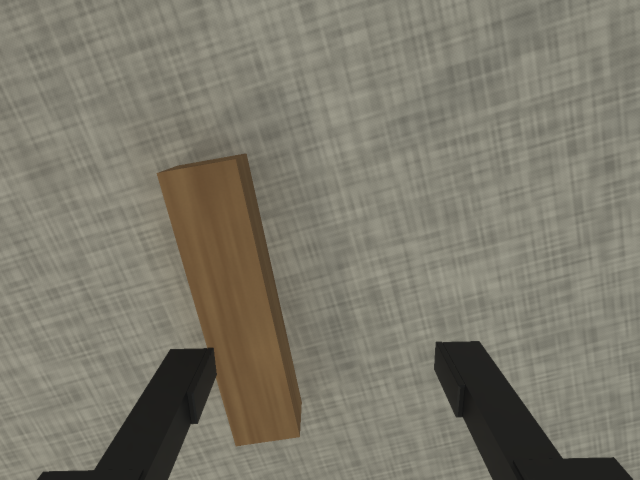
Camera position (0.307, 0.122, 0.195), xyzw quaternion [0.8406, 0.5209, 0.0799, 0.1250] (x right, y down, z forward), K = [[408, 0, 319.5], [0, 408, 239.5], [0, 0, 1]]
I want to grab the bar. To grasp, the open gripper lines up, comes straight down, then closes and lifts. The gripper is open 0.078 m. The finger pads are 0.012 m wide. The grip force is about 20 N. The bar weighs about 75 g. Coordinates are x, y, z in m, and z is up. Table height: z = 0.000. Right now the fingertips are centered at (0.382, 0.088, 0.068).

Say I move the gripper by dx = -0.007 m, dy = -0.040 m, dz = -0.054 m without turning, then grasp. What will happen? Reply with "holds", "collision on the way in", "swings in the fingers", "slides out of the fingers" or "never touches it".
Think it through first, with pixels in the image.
Open fingertips: (165, 318) and (324, 314)
Their height above the table: 0.015 m
Way in: clear.
The fingers overlap it by 0.012 m from their tips.
Width at the pads: 0.034 m
Once gripped, the pads press on it about 10° from head-on.
Weight: about 75 g
Center of mass: (240, 306), 0.005 m horizontally from the middle of where it's gripped
The pads can hold that.
Answer: holds

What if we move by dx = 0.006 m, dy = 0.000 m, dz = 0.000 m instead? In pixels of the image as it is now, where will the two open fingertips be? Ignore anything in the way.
(223, 372) and (440, 367)

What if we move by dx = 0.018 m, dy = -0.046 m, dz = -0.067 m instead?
(189, 348) and (333, 344)
